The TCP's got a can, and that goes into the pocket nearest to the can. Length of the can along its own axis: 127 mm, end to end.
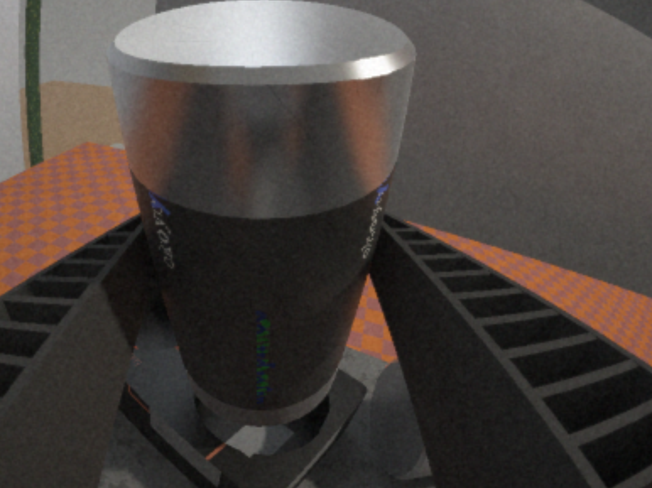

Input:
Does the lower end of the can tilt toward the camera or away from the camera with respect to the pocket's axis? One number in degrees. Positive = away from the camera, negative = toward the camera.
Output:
14
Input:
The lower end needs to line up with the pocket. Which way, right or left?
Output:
Right
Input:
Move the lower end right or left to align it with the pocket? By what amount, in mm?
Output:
Right, 4.8 mm
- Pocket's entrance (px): (263, 394)
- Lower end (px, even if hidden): (261, 358)
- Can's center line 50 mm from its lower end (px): (261, 280)
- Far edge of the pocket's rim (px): (274, 347)
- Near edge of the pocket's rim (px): (247, 452)
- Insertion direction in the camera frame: [-0.12, 0.86, 0.49]
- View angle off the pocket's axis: 37 deg
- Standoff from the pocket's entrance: 25.5 mm
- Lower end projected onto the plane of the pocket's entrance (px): (252, 394)
